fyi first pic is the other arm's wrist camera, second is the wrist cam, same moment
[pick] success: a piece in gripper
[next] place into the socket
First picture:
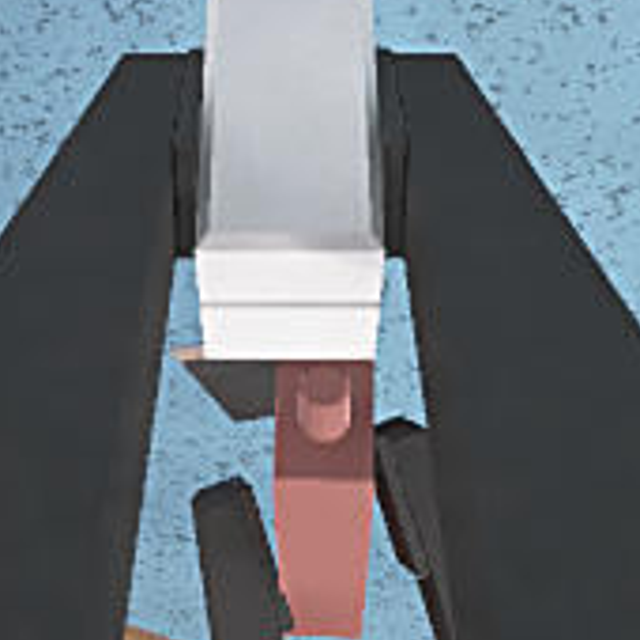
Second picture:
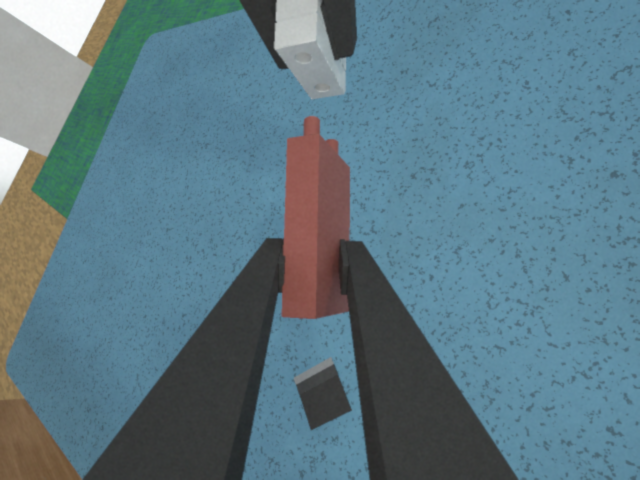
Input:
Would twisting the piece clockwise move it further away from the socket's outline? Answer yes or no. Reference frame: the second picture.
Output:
No

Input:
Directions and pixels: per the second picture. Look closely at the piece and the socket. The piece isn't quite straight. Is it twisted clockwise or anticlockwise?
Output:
anticlockwise

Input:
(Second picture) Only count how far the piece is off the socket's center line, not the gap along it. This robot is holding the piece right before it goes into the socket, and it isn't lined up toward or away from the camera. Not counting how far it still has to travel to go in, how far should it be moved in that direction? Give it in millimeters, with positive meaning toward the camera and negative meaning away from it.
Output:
-1.0 mm

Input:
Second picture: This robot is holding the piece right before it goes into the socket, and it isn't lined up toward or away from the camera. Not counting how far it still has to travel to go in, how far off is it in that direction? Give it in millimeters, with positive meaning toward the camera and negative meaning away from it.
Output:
+1.0 mm

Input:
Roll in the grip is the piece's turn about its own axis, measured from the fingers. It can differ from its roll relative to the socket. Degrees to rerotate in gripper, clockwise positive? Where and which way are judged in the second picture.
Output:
+22.7°

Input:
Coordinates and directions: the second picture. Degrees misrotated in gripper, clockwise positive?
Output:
-22.7°

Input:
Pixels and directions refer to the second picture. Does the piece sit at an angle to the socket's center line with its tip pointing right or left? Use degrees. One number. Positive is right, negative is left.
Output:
-0.8

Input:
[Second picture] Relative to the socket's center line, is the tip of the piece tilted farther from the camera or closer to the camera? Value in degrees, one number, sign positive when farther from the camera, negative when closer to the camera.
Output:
0.5

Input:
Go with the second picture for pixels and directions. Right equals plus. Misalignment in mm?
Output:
4.9 mm

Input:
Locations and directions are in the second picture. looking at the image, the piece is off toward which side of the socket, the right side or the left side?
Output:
the right side
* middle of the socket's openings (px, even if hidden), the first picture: (289, 196)
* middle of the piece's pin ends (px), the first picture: (326, 303)
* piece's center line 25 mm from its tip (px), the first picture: (325, 385)
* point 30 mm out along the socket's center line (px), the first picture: (289, 317)
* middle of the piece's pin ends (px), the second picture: (322, 131)
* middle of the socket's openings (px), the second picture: (313, 74)
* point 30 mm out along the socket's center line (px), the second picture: (311, 136)
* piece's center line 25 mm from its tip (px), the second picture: (321, 185)
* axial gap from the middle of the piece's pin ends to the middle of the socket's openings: 27.5 mm
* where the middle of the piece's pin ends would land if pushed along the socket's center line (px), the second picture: (324, 73)
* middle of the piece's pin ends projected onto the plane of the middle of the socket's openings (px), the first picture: (331, 190)
